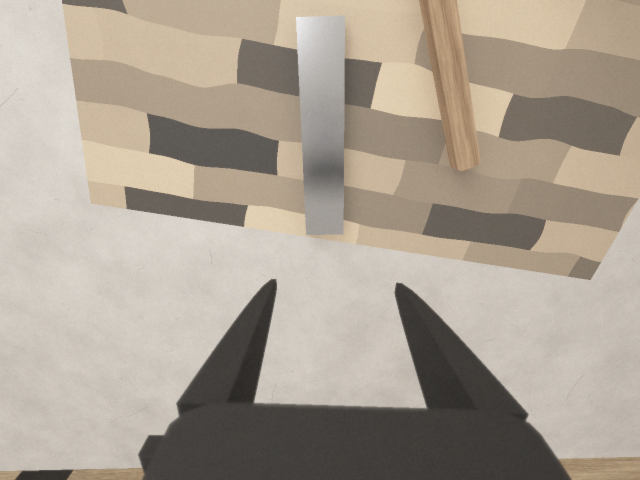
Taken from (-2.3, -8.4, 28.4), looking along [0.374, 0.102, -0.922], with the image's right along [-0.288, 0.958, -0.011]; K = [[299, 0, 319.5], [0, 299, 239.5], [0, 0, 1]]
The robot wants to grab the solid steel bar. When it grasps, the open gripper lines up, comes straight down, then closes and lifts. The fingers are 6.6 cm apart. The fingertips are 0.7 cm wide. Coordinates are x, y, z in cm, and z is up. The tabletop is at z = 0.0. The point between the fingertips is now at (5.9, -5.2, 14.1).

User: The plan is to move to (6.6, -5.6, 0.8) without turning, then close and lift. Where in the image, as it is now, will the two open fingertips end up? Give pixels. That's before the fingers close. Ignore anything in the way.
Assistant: (291, 217) and (358, 219)

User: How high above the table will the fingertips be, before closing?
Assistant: 0.8 cm

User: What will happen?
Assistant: It swings in the fingers, since they grip too far from its center of mass.
